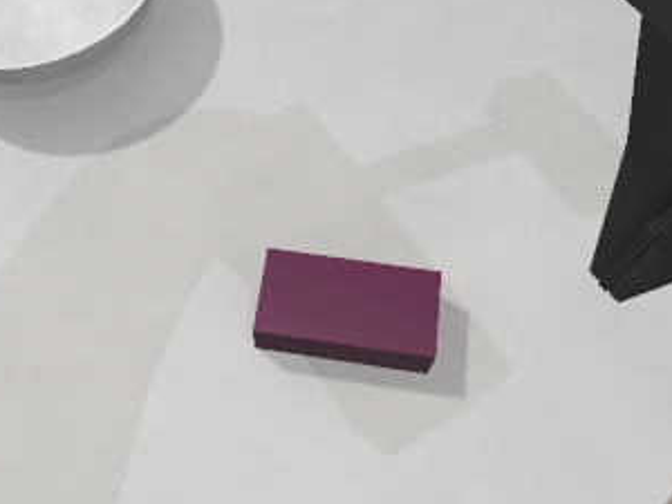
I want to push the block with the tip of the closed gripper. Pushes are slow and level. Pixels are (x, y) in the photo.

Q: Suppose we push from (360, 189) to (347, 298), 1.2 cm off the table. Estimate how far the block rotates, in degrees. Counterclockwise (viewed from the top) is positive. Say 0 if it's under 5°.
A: 0
